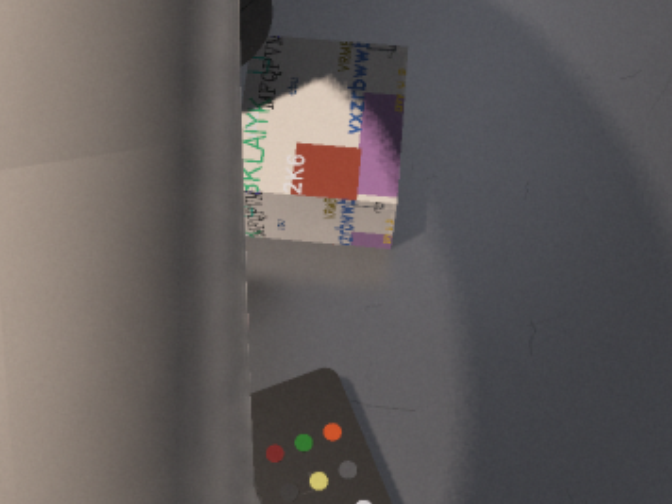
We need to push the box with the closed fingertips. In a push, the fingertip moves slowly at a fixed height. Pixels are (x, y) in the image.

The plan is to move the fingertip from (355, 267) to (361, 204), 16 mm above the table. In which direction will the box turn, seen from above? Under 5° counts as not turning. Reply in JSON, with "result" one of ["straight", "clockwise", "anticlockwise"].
{"result": "anticlockwise"}
